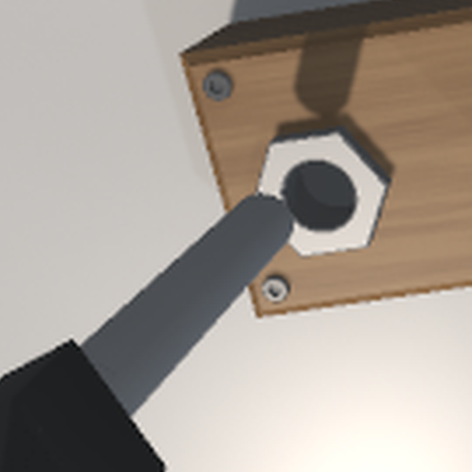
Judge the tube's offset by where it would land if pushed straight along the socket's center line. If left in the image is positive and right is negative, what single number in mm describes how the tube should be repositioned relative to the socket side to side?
-4.0 mm
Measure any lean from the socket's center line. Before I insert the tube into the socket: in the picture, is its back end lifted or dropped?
Lifted
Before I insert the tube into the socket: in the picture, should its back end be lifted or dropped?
Dropped
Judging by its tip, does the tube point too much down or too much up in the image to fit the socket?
down
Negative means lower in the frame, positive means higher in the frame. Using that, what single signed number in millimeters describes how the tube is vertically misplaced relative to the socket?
+1.6 mm
